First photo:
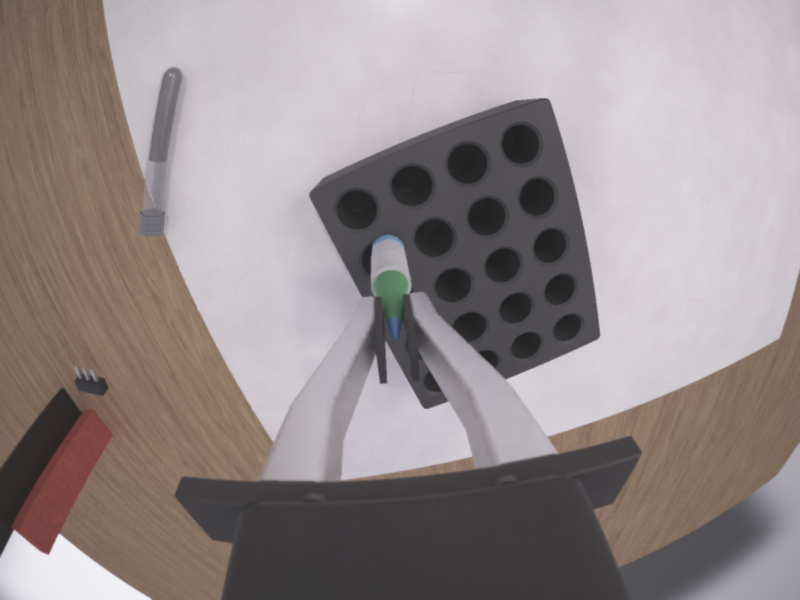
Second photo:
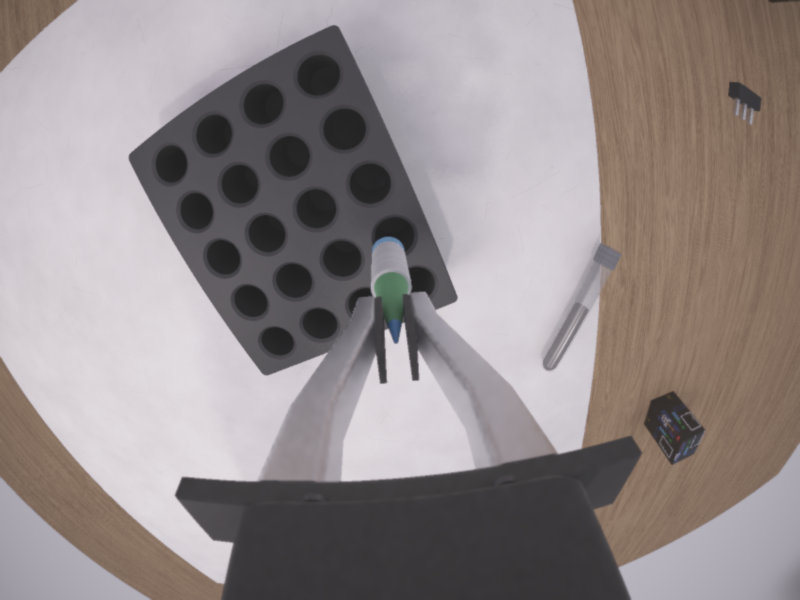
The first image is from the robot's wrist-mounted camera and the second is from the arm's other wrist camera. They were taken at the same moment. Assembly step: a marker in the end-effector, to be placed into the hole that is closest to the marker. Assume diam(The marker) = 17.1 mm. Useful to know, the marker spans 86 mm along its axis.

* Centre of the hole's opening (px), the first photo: [381, 261]
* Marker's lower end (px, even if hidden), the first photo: [387, 249]
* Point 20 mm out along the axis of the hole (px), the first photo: [381, 276]
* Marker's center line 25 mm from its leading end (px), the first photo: [389, 267]
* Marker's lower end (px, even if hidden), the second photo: [388, 251]
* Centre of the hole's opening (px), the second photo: [394, 237]
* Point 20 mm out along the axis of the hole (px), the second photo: [396, 249]
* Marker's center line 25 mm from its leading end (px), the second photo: [389, 269]
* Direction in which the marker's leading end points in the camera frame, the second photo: [-0.06, -0.46, 0.89]
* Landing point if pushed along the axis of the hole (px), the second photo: [388, 250]
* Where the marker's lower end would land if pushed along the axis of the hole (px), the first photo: [387, 248]
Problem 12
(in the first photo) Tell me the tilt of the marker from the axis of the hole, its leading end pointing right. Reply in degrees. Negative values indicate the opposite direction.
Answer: 0
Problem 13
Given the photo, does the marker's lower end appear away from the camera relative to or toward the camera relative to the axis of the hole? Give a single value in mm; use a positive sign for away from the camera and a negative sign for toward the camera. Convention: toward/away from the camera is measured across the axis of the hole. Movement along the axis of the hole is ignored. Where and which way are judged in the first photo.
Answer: -7.3
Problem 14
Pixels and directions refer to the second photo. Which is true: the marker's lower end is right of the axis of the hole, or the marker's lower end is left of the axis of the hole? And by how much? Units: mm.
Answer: Left, 4.4 mm
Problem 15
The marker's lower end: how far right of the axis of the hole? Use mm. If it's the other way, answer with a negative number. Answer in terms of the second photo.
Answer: -4.4
